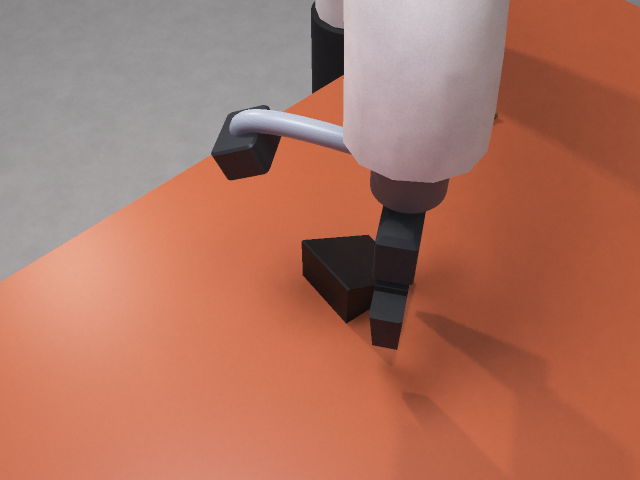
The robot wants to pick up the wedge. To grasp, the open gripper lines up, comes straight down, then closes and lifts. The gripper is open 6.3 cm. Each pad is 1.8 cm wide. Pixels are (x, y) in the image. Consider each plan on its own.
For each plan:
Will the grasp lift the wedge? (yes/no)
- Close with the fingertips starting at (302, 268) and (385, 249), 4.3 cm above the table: no
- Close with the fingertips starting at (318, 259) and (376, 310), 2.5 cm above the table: no
